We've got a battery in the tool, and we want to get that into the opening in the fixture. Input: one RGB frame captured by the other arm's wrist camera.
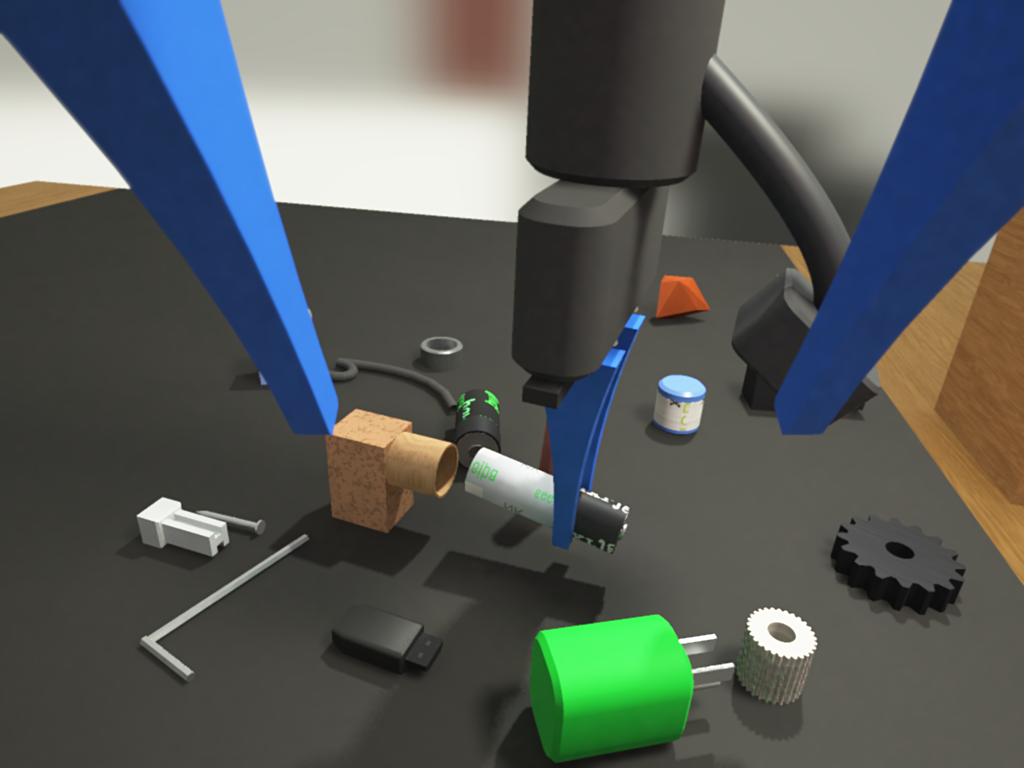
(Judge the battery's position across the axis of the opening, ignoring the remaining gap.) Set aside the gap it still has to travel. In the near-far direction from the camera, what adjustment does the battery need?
Move it farther from the camera.

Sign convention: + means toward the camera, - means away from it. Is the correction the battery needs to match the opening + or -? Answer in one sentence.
The correction is -.

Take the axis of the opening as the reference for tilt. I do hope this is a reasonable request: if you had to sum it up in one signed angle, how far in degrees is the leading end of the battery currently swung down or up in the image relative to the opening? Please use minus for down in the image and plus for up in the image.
+8°

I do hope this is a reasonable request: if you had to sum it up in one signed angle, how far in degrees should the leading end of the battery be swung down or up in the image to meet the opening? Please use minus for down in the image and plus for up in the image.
-8°

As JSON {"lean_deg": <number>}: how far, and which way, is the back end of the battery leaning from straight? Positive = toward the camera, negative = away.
{"lean_deg": -4}

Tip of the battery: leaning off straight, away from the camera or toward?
Toward
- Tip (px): [474, 469]
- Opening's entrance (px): [446, 470]
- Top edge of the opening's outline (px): [453, 446]
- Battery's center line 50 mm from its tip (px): [577, 512]
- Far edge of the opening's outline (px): [455, 472]
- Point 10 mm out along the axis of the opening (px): [466, 475]
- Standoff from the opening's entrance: 1.39 cm
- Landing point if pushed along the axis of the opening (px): [446, 462]
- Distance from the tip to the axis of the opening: 0.44 cm
